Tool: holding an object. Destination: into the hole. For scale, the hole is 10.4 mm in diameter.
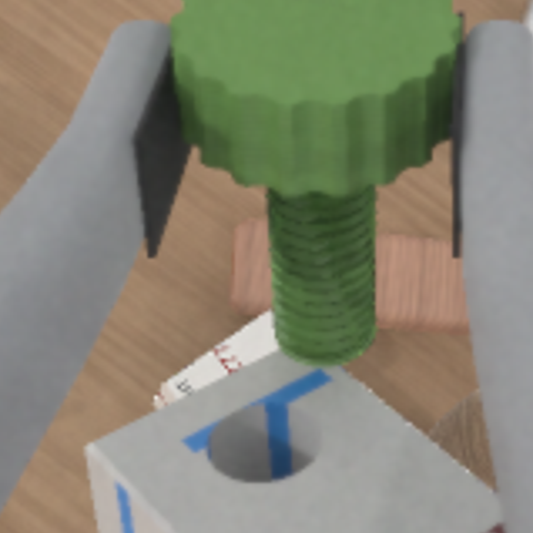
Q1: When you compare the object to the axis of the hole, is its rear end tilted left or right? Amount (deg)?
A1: Right, 1°
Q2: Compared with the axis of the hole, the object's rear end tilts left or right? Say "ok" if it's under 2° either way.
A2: ok
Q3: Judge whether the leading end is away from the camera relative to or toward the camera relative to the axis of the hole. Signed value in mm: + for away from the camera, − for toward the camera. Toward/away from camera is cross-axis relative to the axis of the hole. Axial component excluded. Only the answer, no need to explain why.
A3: 12
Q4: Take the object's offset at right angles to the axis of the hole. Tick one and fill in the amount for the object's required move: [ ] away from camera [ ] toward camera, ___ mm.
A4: Toward camera, 12 mm
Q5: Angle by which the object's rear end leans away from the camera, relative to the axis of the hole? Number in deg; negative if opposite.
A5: -7
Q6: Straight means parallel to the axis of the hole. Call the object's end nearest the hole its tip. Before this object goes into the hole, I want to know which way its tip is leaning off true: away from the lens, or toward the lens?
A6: Away from the lens
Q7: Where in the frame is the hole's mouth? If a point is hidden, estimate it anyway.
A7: (265, 441)
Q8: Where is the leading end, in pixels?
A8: (325, 332)
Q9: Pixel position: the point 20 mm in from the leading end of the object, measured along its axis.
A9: (320, 169)
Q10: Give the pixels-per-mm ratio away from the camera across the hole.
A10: 7.6
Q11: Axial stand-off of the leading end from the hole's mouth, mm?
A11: 2 mm
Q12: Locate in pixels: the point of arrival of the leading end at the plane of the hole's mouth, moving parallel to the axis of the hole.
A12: (326, 348)
